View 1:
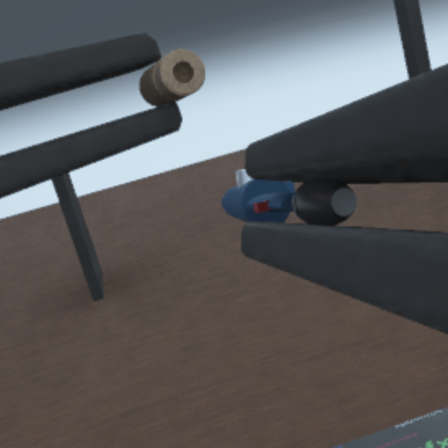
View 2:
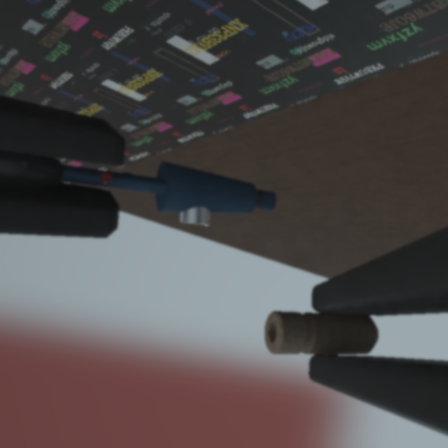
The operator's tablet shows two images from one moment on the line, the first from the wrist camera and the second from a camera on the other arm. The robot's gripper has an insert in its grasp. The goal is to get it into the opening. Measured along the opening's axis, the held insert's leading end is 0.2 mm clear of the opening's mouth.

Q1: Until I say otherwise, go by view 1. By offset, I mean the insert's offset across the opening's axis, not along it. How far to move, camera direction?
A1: 1.7 mm toward the camera.
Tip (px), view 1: (230, 202)
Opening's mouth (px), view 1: (183, 72)
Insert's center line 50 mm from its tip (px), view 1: (332, 202)
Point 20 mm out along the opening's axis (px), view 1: (211, 54)
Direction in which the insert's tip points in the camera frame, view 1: [-0.38, -0.04, 0.93]
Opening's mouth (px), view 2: (272, 332)
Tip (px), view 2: (272, 201)
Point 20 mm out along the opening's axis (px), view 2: (172, 330)
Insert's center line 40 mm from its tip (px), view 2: (54, 171)
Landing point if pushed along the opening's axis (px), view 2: (273, 201)
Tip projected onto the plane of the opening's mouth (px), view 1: (230, 202)
